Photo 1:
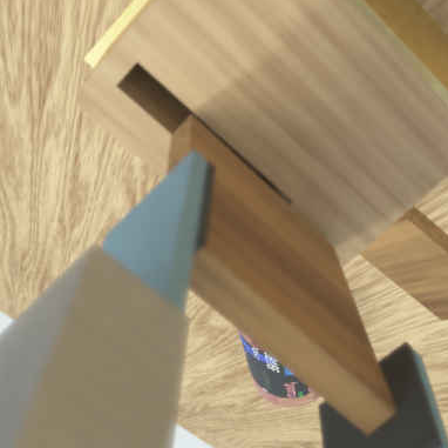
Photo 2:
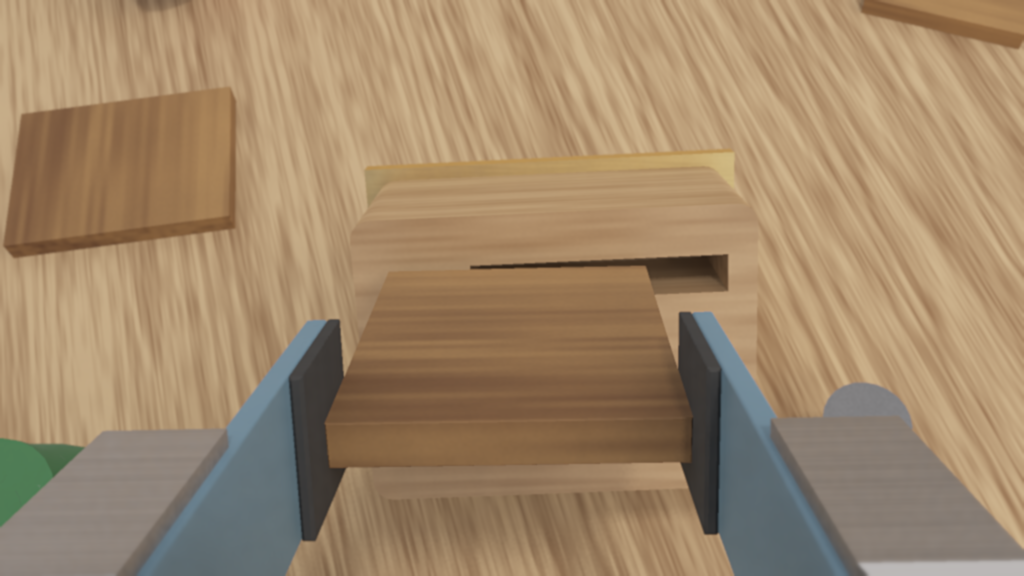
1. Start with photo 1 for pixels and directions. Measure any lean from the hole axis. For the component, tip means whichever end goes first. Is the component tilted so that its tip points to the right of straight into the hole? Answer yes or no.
no
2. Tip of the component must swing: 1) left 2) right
2
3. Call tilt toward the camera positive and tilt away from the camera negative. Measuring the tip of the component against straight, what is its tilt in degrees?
-2°
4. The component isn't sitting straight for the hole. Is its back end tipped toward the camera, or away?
Toward
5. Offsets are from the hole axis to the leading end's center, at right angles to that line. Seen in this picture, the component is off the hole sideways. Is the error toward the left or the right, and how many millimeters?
Toward the right, 11.8 mm
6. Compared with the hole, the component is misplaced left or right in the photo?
Right
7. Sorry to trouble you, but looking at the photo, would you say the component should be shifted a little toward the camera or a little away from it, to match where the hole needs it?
toward
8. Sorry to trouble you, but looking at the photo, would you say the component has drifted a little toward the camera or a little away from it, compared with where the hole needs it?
away
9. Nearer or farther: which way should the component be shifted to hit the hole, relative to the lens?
Nearer
